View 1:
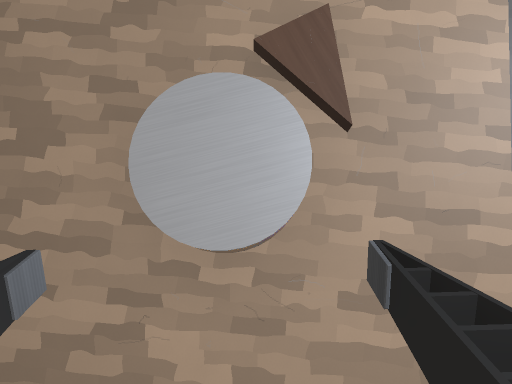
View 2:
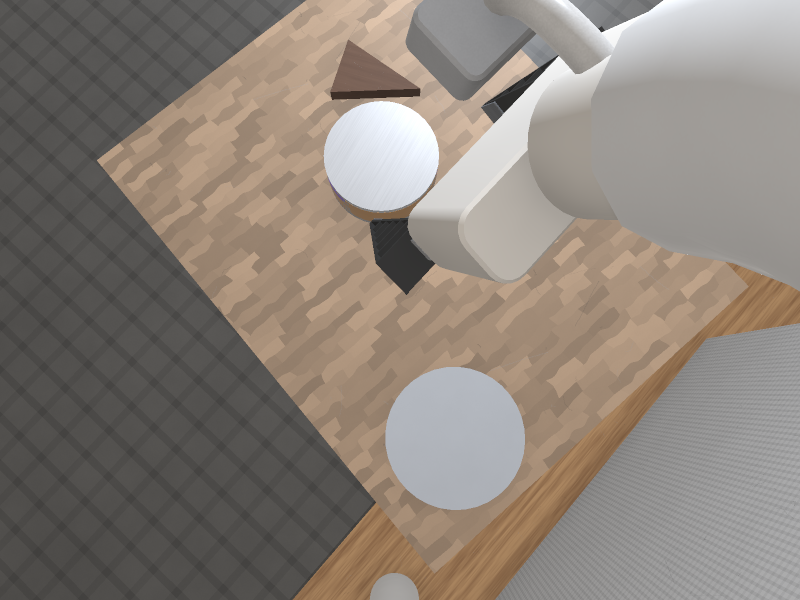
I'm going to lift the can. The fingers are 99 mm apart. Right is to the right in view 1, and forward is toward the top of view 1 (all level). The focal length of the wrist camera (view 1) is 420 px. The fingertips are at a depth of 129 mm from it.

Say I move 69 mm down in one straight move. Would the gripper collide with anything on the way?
No
